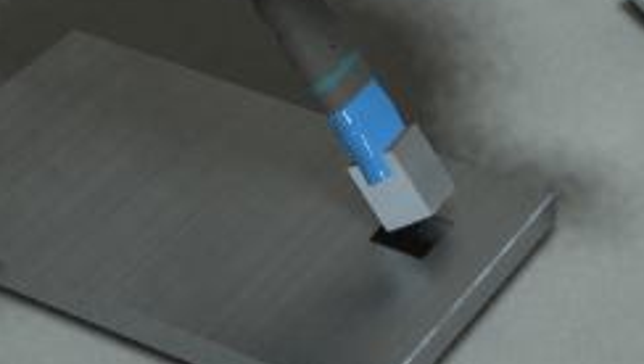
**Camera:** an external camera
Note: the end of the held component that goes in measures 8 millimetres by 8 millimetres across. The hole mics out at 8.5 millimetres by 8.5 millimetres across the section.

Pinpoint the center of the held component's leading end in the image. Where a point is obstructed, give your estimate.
(422, 209)

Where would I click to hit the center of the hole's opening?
(411, 231)

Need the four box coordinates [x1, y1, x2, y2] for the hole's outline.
[368, 204, 454, 259]

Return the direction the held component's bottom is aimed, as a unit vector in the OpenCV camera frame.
[0.50, 0.84, 0.23]

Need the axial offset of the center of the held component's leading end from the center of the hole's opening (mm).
3.0 mm

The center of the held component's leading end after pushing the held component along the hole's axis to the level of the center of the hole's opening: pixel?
(423, 226)

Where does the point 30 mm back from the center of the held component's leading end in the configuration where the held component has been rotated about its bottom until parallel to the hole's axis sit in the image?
(410, 31)

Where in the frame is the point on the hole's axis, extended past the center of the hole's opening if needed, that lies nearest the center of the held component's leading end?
(410, 214)

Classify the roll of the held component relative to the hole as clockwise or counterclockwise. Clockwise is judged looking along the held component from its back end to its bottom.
Counterclockwise

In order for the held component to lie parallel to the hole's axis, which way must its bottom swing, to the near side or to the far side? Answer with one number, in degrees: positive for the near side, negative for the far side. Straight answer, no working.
-22.0

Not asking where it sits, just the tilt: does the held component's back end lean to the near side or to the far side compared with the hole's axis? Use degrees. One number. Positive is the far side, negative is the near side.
+22.0

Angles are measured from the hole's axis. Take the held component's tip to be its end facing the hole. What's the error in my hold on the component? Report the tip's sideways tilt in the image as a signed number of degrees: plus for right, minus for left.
27.4°
